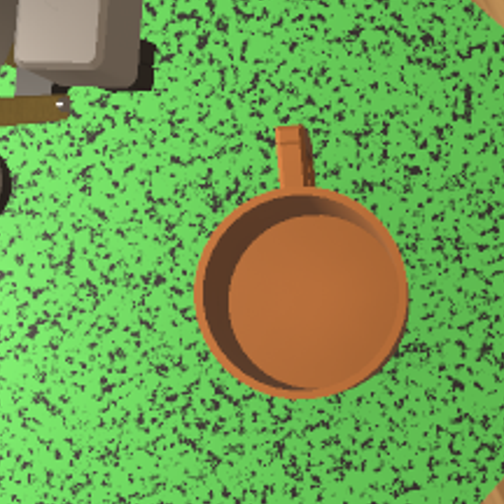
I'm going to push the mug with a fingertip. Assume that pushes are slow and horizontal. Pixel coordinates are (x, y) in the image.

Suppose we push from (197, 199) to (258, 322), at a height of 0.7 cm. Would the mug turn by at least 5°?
Yes.
